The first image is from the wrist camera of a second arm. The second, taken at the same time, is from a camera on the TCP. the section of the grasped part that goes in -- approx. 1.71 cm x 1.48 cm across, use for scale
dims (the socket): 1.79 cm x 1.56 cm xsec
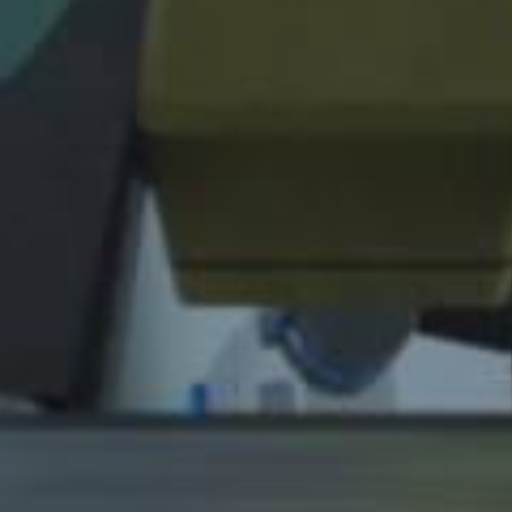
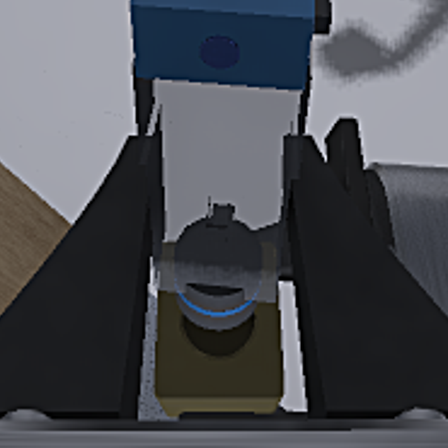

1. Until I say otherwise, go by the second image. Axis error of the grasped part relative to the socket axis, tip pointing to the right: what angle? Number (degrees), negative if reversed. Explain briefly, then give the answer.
Tip at [217, 290]
50 mm back along its center line: [224, 76]
If it were straight, that would be at [215, 177]
The difference has a component of 9.9 px to the right
At about 8.16 px/mm, that's 9.9 / 8.16 = 1.2 mm
Its back end leans asin(1.2 / 50) = 1° that way, so its tip points to the left
Final answer: -1
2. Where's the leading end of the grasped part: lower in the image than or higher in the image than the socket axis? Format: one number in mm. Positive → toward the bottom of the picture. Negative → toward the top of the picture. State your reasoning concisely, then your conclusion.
Tip at [217, 290], socket at [218, 315]
Gap along the axis ≈ 30.3 mm
Pushed straight in, it lands at [218, 327]
Its miss has a component of 12.3 px toward the bottom of the picture
Scale that way ≈ 5.17 px/mm
Offset = 12.3 / 5.17 = 2.4 mm
Final answer: +2.4
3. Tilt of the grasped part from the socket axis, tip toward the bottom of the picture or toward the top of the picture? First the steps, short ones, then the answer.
Tip at [217, 290]
50 mm back along its center line: [224, 76]
If it were straight, that would be at [215, 177]
The difference has a component of 108.0 px toward the top of the picture
At about 7.44 px/mm, that's 108.0 / 7.44 = 14.5 mm
Its back end leans asin(14.5 / 50) = 17° that way, so its tip points toward the bottom of the picture
Final answer: down
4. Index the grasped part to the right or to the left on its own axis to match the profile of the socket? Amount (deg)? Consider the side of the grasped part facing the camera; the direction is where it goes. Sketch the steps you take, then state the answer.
Across its tip, its midline runs from [177, 285] to [257, 294]
Matched to the socket, that would run from [177, 289] to [257, 290]
So it's rolled about 6° to the left
Final answer: right, 6°
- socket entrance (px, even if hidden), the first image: [341, 171]
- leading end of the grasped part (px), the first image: [361, 294]
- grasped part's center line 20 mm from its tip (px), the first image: [314, 359]
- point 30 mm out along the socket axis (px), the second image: [218, 276]
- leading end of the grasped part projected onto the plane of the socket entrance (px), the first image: [364, 170]
